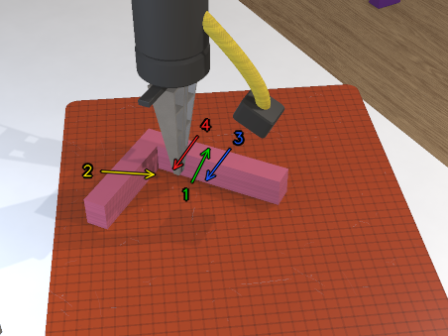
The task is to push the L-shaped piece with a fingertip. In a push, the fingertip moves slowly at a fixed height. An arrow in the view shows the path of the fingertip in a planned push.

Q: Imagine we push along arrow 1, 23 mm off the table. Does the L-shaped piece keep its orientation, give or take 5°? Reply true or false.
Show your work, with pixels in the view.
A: The push goes from (192, 182) to (208, 149).
In the view, it goes mostly up.
The center of mass is at (177, 172). Projected to the push's height, it's at (177, 166).
The push's line passes right of the center of mass.
Pushing up, right of the center of mass, turns it counterclockwise.
Answer: false
